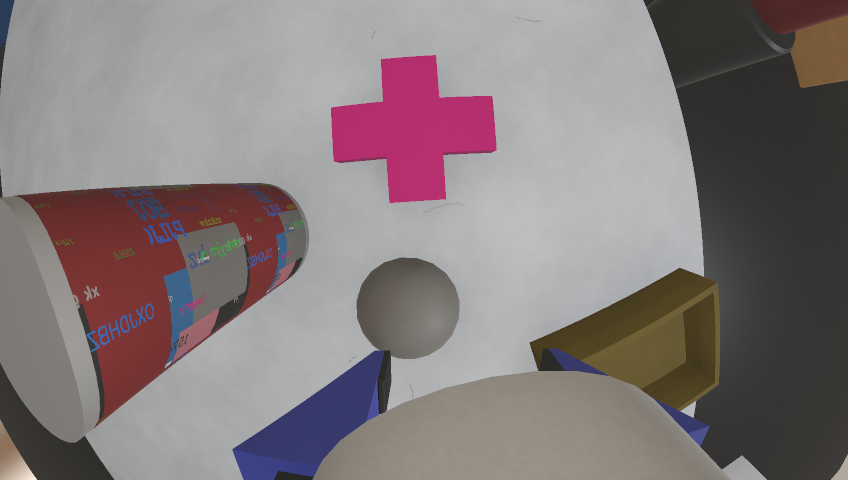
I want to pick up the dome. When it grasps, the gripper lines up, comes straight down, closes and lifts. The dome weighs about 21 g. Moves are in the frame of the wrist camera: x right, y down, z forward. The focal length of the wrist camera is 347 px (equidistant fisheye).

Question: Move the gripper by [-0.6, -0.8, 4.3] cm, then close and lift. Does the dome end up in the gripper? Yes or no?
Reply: No
